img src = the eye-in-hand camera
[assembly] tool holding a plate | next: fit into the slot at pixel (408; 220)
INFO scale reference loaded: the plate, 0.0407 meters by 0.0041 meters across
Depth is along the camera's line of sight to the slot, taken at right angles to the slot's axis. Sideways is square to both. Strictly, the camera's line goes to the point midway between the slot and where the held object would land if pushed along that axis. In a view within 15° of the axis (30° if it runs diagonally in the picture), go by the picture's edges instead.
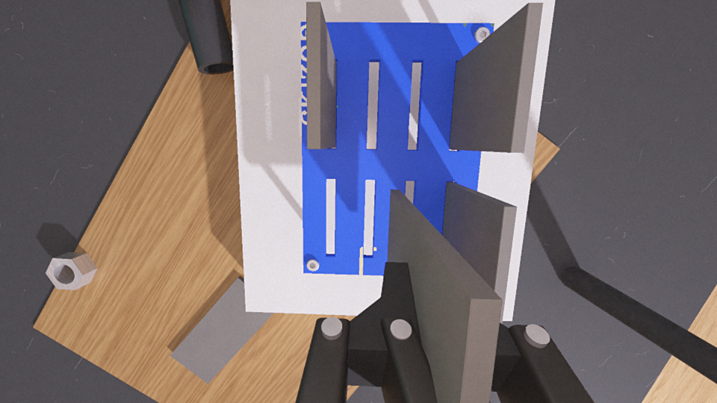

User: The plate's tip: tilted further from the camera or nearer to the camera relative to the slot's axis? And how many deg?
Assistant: 0 deg
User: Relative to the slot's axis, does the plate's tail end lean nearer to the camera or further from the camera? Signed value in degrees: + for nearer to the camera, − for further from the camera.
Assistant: 0
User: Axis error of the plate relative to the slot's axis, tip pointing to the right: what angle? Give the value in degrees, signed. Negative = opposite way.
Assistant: 0
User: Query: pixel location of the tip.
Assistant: x=392, y=232
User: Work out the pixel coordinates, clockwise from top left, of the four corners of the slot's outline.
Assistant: x=406, y=180, x=415, y=181, x=411, y=258, x=401, y=258
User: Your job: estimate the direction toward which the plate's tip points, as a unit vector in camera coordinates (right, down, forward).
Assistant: [0.03, -0.18, 0.98]
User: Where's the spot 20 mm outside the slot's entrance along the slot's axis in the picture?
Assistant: x=416, y=232
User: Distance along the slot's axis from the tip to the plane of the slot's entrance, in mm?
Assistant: 15.8 mm
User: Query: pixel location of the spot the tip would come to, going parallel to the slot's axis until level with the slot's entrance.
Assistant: x=389, y=223
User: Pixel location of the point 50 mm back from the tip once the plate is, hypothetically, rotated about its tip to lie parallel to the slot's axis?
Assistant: x=412, y=281
